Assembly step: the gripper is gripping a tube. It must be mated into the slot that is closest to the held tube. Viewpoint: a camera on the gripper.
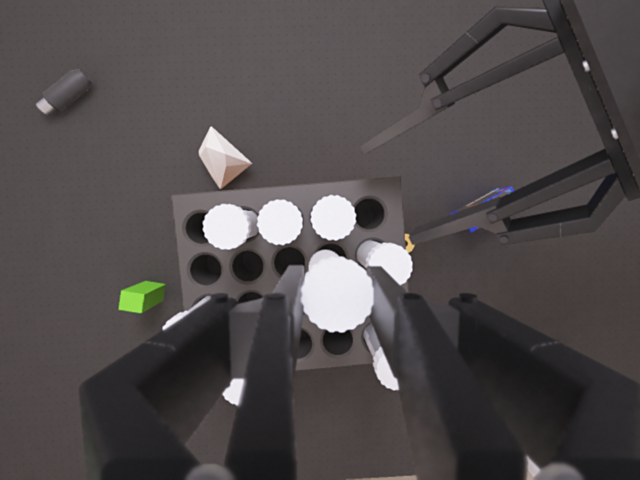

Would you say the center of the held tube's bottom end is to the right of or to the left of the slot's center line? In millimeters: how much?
left, 6.4 mm

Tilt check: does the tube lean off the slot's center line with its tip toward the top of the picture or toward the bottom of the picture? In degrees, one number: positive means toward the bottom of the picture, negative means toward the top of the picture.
2

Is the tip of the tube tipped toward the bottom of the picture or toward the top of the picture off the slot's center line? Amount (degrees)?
down, 2°

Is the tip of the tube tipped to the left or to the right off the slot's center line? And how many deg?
0°

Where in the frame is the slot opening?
(331, 259)

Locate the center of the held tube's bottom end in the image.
(325, 266)

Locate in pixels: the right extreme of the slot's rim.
(346, 259)

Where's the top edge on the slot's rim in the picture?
(331, 243)

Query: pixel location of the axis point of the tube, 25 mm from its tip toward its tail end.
(327, 270)

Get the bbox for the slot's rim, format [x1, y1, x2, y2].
[315, 243, 346, 274]

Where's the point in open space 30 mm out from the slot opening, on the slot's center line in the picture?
(334, 264)

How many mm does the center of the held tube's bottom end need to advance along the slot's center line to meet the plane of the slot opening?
Unclear from nearly end-on: about 33 to 63 mm. A side view would help.

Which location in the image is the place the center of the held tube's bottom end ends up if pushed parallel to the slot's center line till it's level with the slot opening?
(322, 259)
